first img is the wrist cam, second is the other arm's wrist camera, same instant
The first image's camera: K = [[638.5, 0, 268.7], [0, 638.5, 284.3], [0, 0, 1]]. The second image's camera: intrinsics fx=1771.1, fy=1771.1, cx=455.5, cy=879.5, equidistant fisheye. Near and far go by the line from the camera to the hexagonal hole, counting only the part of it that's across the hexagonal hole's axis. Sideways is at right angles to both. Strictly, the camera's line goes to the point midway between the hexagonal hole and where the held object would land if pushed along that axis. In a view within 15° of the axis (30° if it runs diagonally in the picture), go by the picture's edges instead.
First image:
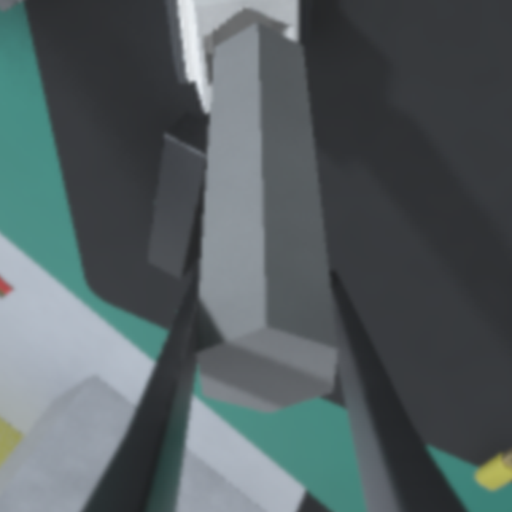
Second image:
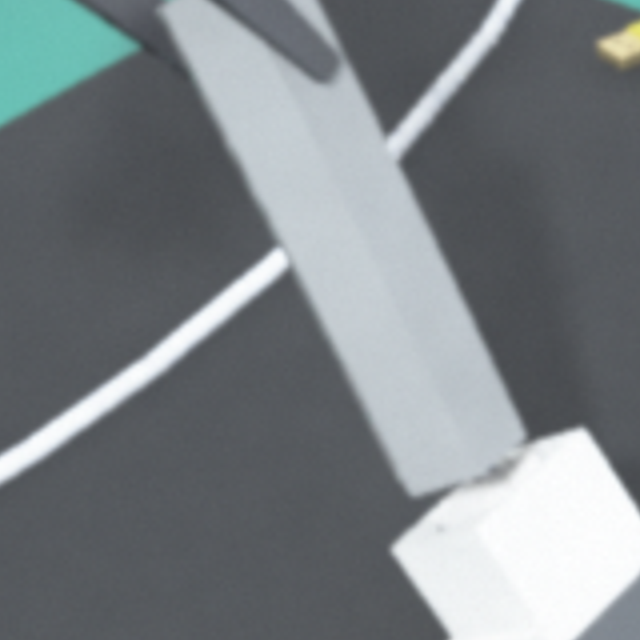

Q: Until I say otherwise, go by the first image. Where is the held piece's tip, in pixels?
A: (259, 69)
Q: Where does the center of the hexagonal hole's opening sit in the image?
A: (249, 56)
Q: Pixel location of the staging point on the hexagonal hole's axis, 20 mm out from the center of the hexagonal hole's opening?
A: (264, 94)
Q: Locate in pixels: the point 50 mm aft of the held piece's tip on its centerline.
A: (262, 193)
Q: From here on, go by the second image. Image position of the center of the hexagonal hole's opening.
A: (486, 489)
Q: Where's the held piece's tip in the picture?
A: (460, 456)
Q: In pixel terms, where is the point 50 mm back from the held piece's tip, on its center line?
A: (341, 214)
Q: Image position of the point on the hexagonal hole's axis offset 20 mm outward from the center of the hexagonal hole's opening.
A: (425, 399)
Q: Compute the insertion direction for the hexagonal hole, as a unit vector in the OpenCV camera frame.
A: [0.55, 0.74, 0.39]
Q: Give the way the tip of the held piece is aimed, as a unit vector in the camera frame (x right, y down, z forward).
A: [0.41, 0.74, 0.54]
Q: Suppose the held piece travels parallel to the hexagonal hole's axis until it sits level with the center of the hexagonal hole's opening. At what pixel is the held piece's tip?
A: (482, 489)
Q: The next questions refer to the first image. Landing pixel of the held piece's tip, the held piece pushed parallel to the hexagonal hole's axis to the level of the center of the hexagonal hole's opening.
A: (253, 56)
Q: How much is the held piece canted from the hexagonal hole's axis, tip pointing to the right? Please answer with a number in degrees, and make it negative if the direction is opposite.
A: 11
